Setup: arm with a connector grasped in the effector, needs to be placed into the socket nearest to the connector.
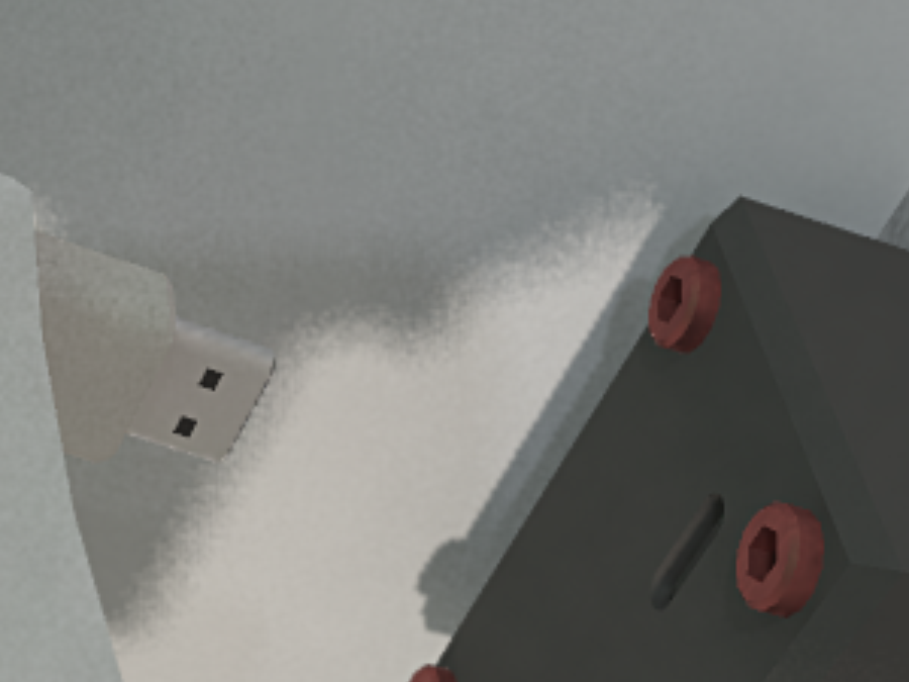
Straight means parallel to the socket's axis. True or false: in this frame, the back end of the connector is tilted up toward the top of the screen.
True

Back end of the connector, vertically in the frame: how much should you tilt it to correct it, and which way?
2°, down

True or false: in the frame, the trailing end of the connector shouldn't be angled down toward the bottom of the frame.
False

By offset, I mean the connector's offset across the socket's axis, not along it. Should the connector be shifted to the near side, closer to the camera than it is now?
Yes

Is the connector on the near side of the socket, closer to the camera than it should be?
No

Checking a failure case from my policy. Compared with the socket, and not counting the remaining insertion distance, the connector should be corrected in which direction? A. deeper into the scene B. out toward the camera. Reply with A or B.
B

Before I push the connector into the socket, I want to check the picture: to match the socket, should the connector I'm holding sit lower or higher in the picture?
lower

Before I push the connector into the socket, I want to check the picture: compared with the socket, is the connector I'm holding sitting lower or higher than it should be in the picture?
higher

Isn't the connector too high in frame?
Yes
